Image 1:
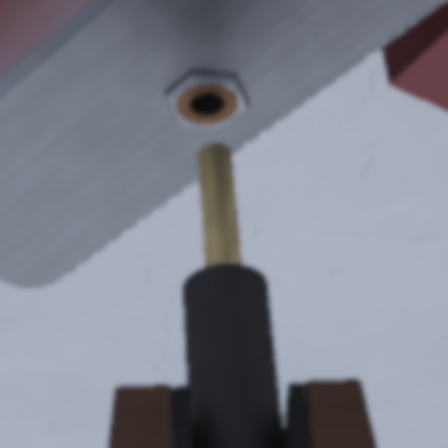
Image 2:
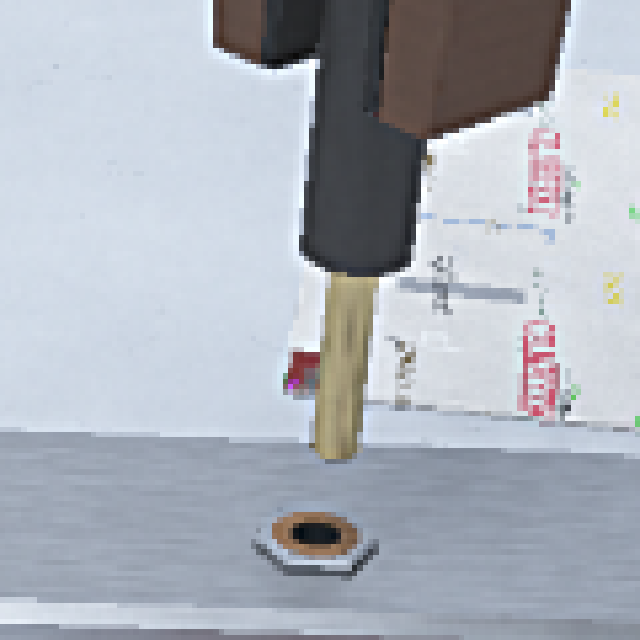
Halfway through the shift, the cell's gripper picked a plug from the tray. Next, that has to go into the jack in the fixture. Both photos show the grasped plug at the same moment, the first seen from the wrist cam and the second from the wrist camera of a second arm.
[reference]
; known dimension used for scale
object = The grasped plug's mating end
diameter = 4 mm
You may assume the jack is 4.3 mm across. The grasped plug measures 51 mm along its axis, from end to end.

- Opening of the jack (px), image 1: (207, 104)
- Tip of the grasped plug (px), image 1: (214, 150)
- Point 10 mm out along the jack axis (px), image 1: (211, 172)
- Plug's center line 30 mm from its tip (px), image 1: (233, 395)
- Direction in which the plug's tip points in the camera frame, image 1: [-0.05, -0.65, 0.76]
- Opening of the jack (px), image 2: (315, 534)
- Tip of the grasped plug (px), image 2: (334, 454)
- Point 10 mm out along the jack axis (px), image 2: (326, 427)
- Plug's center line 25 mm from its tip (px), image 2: (365, 168)
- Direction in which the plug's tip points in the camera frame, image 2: [-0.09, 0.81, 0.57]
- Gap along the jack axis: 7.5 mm
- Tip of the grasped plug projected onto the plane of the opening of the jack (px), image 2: (326, 533)
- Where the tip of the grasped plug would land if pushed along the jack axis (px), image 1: (211, 100)
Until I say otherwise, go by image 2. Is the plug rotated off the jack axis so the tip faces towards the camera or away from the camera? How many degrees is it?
Away, 0.4°
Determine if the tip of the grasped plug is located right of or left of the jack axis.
Right
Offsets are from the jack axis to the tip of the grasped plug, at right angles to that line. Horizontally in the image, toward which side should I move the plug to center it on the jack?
The left.
